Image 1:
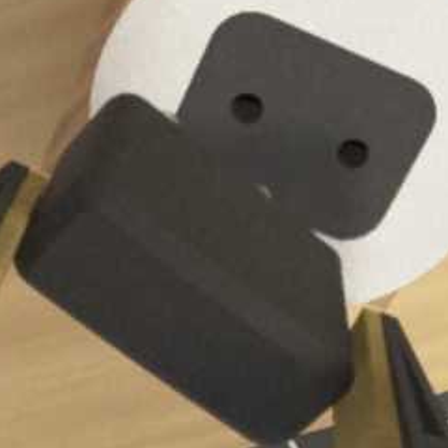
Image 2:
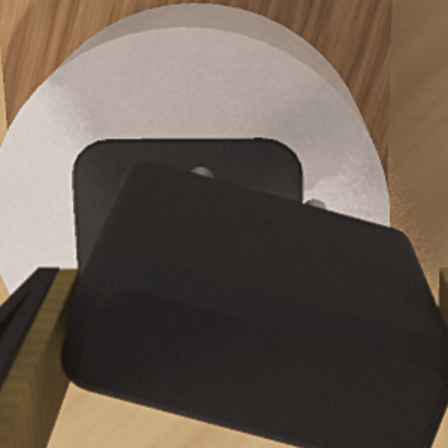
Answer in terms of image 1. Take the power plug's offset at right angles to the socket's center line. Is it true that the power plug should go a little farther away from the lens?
No

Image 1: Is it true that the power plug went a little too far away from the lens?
Yes

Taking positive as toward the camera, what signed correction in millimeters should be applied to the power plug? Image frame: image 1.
+3 mm

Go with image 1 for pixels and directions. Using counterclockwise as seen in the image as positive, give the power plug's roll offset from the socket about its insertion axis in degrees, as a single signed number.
-17

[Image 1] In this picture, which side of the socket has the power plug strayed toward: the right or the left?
It has strayed toward the left.

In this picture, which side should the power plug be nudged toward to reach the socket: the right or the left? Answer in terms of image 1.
It should be nudged toward the right.

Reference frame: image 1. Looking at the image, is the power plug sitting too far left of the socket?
Yes

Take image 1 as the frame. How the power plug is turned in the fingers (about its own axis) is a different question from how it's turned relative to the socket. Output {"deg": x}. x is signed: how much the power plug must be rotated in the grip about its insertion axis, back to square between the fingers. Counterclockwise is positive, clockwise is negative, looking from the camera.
{"deg": 17}

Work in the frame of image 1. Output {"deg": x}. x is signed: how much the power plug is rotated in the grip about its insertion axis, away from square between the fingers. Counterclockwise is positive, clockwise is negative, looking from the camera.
{"deg": -17}
